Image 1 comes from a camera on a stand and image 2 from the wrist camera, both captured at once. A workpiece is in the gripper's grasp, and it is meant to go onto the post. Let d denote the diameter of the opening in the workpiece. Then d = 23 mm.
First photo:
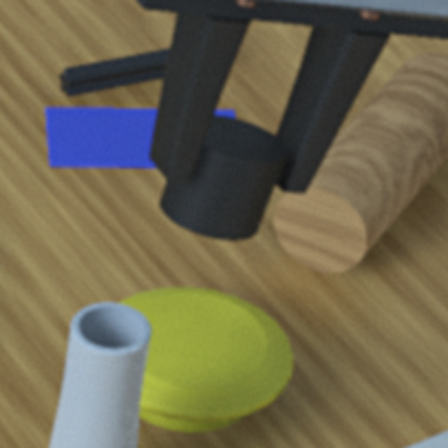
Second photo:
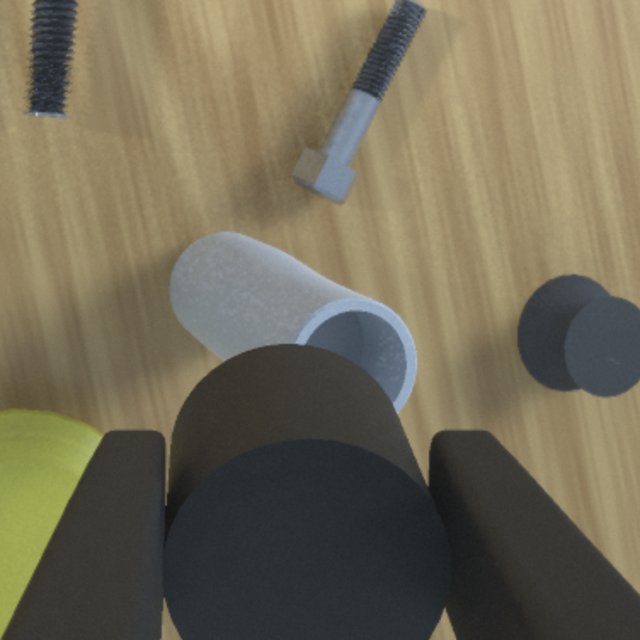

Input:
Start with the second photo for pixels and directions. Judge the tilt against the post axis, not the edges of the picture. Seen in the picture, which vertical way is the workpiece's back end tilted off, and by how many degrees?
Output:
Down, 9°
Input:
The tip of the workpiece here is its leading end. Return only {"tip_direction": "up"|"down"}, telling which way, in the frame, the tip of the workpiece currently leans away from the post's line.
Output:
{"tip_direction": "up"}
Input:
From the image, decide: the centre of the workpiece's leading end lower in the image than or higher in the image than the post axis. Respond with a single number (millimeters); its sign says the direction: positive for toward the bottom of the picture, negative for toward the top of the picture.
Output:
0.1
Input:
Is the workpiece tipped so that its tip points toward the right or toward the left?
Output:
Its tip points toward the right.
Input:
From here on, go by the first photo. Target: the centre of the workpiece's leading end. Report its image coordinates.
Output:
(208, 216)
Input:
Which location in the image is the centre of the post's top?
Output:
(111, 327)
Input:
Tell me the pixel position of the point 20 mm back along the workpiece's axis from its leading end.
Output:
(232, 148)
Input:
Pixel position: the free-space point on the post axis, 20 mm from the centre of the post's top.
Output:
(119, 270)
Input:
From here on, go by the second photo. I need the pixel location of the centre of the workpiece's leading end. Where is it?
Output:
(286, 453)
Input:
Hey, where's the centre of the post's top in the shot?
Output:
(353, 368)
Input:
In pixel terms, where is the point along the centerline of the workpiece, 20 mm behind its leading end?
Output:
(303, 554)
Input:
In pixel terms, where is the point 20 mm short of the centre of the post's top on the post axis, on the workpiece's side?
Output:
(411, 404)
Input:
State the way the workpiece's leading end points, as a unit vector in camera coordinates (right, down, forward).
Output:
[0.00, -0.17, 0.98]
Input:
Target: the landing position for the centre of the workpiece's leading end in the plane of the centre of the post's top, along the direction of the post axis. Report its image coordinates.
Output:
(211, 378)
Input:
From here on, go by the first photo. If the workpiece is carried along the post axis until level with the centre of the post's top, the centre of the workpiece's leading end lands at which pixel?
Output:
(190, 316)
